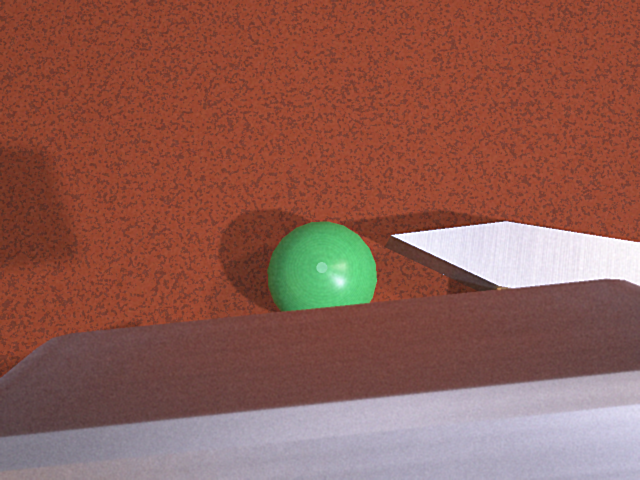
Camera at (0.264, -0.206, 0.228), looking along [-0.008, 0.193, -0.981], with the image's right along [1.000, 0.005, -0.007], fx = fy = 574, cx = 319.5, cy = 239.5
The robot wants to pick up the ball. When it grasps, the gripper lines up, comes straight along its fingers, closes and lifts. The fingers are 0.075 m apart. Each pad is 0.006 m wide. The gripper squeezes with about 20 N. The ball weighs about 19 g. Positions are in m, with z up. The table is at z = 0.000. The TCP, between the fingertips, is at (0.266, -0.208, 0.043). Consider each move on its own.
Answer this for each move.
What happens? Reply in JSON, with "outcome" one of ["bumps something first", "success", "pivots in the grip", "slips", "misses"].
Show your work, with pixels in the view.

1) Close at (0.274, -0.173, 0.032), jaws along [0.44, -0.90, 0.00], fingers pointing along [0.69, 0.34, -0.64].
Open fingertips: (305, 164) and (401, 357)
Their height above the table: 0.032 m
Way in: clear.
The fingers overlap it by 0.015 m from their tips.
They meet a corner or a slope.
That's too steep for friction to hold.
Answer: {"outcome": "slips"}

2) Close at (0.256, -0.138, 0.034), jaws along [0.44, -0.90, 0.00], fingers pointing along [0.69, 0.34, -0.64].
Open fingertips: (258, 70) and (349, 251)
Their height above the table: 0.034 m
Way in: a finger hits the ball at (321, 263).
Answer: {"outcome": "bumps something first"}

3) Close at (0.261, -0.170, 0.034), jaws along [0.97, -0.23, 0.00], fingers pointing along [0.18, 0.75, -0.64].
Open fingertips: (211, 222) and (423, 272)
Their height above the table: 0.034 m
Way in: clear.
The fingers overlap it by 0.012 m from their tips.
They meet a corner or a slope.
That's too steep for friction to hold.
Answer: {"outcome": "slips"}
